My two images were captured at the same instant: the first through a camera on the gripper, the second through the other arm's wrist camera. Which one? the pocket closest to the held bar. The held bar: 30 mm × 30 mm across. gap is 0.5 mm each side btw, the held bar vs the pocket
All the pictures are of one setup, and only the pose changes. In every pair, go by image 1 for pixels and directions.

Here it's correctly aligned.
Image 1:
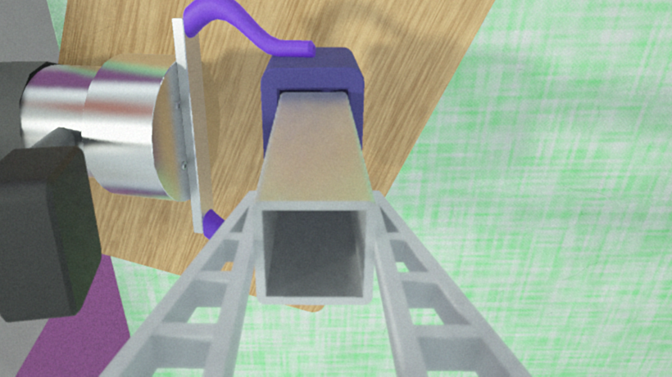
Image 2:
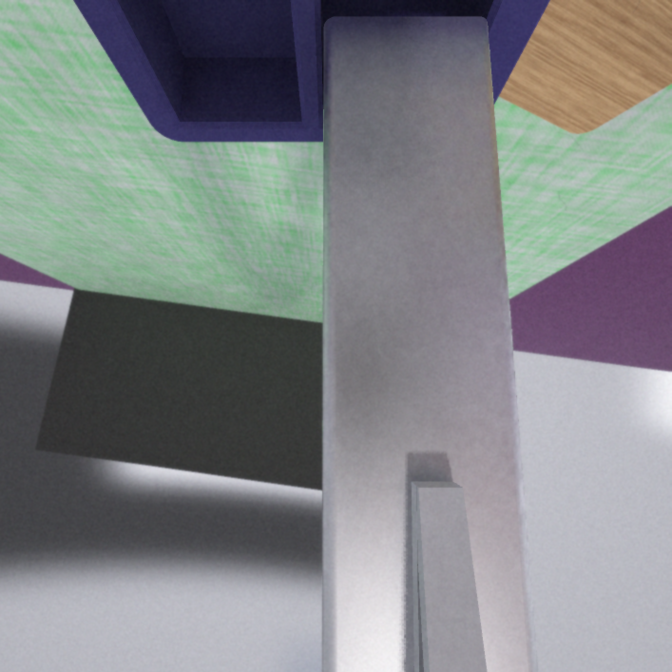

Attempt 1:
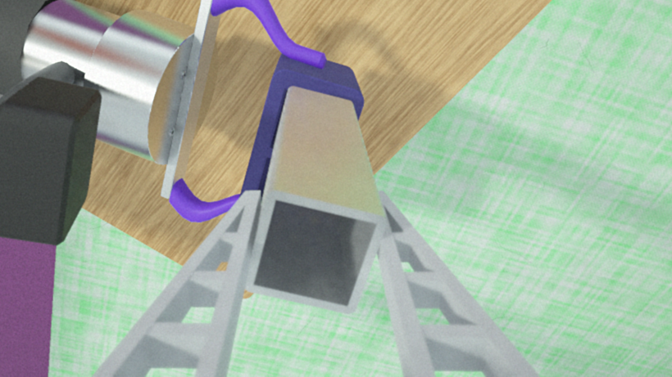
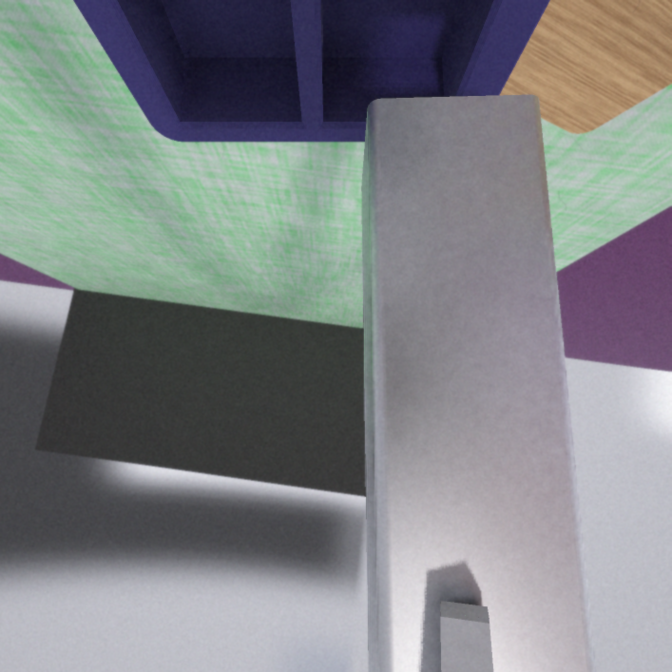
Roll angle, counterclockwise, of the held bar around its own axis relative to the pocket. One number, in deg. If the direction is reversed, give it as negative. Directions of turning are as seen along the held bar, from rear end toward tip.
+2
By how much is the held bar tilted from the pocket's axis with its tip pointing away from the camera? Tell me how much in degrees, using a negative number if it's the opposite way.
0
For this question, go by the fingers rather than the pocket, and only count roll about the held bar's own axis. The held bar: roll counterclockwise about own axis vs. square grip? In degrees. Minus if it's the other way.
-15
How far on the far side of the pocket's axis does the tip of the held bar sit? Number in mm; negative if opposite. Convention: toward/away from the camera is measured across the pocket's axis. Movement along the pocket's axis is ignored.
-7.9
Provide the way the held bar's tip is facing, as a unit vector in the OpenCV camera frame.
[0.03, -0.36, 0.93]
